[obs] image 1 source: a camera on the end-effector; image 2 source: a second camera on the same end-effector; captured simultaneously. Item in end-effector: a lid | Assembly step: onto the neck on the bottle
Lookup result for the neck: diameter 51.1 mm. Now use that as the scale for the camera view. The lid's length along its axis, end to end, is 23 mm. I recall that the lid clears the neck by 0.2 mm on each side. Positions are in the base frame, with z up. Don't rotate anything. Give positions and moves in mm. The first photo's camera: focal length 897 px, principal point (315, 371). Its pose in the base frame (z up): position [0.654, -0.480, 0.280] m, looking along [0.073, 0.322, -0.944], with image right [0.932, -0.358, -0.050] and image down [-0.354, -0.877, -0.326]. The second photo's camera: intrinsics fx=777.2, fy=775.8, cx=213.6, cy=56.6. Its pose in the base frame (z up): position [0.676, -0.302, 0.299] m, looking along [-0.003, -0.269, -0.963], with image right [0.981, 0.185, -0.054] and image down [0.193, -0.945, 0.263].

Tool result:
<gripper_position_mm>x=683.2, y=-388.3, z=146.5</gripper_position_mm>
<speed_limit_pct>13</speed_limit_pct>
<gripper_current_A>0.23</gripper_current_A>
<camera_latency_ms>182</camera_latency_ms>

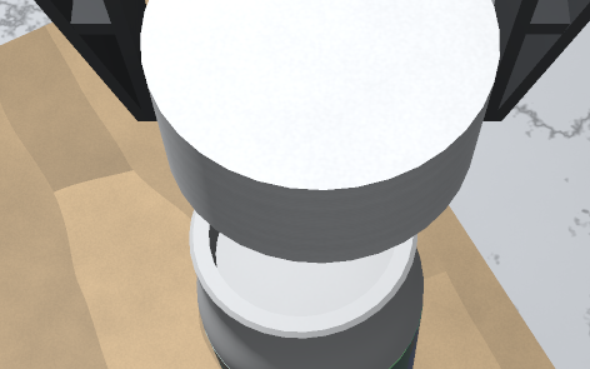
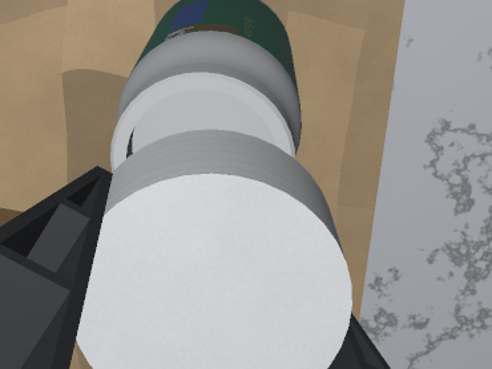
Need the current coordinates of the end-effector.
x=683.2, y=-388.3, z=146.5

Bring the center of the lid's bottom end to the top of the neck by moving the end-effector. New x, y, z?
x=678.1, y=-386.1, z=106.9
